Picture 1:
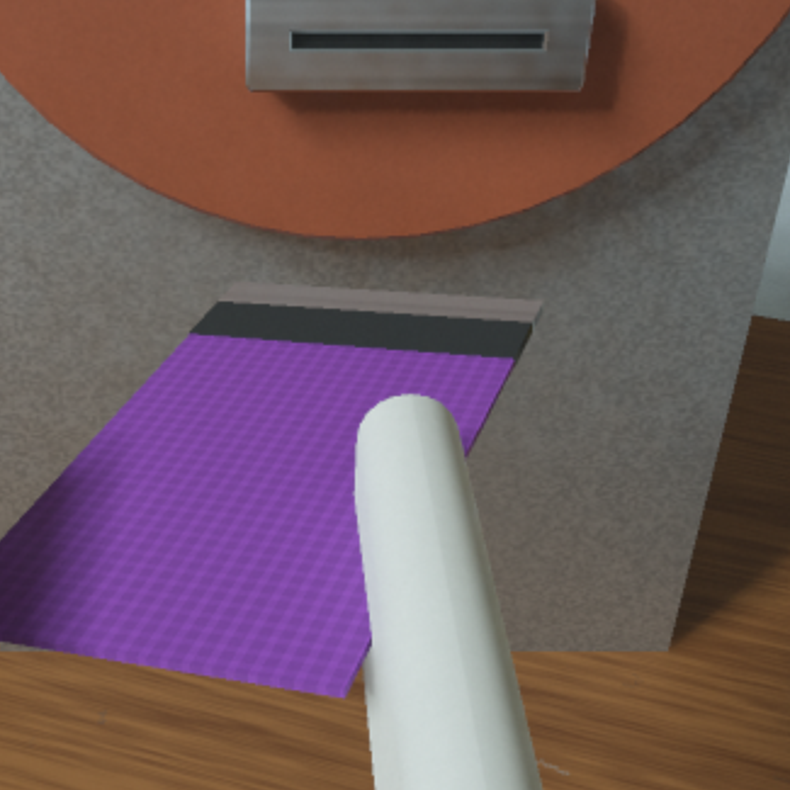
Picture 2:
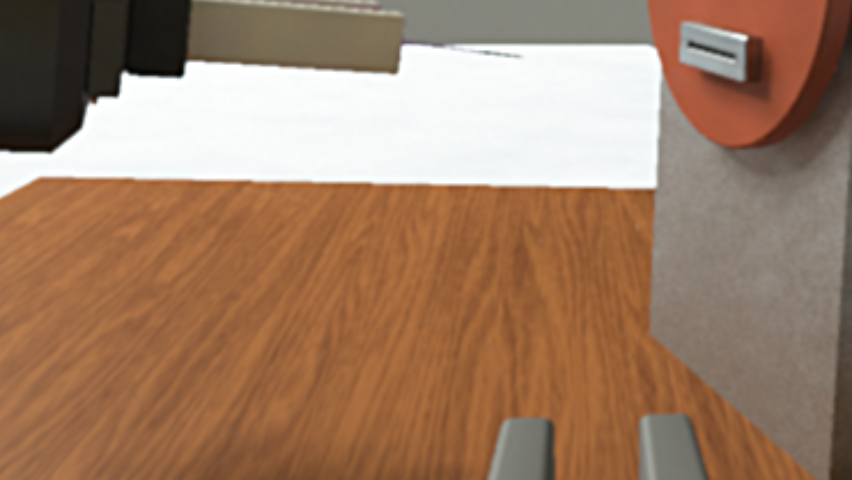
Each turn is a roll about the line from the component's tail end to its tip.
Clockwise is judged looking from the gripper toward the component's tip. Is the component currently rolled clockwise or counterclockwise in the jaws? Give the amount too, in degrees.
Counterclockwise, 6°

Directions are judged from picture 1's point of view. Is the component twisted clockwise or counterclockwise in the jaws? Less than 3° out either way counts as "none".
Counterclockwise
